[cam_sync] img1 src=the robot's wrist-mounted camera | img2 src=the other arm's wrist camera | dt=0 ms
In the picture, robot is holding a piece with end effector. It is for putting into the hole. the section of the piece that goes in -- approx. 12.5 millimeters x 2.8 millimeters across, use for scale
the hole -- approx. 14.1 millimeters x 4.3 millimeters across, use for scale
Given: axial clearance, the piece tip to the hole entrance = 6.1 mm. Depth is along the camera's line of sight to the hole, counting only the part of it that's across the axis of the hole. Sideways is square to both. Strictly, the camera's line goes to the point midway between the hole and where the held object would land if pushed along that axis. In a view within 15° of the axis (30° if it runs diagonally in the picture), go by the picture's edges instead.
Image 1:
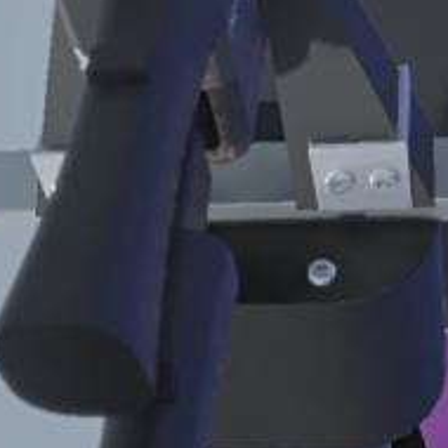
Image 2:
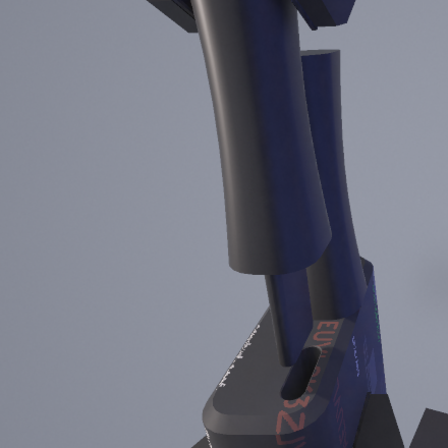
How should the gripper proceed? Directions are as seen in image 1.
It's lined up and straight, so guide it straight in.
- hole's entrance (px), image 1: (201, 121)
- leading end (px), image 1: (196, 153)
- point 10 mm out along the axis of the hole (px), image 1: (191, 173)
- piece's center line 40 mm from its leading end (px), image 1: (159, 413)
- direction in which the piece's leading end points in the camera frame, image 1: [0.00, -0.72, 0.69]
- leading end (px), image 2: (297, 344)
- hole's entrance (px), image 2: (301, 370)
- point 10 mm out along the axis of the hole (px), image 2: (293, 326)
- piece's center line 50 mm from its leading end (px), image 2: (254, 54)
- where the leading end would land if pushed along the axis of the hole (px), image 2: (302, 371)
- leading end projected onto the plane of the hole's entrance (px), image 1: (202, 121)

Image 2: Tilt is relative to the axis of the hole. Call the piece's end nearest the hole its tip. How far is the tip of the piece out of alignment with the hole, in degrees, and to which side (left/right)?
1.7 degrees, left

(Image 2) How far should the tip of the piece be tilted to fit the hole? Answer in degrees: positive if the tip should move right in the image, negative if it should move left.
+1.7°
